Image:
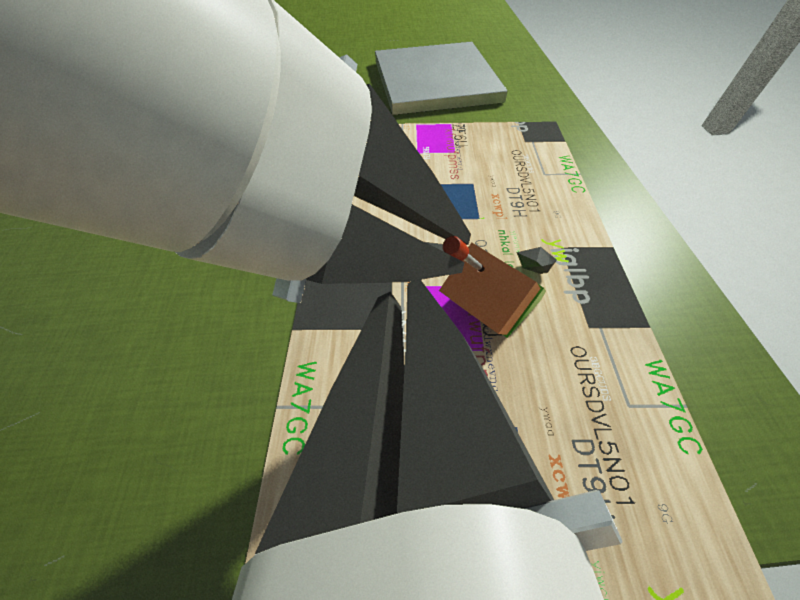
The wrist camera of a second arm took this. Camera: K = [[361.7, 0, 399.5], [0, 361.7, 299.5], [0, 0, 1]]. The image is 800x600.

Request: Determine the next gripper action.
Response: It's lined up and straight, so slide it straight in.
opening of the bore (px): (480, 268)
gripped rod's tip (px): (478, 266)
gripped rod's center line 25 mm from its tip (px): (468, 259)
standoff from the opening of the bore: 7.1 mm
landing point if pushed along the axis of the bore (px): (480, 268)
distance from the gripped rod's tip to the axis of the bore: 0.1 mm
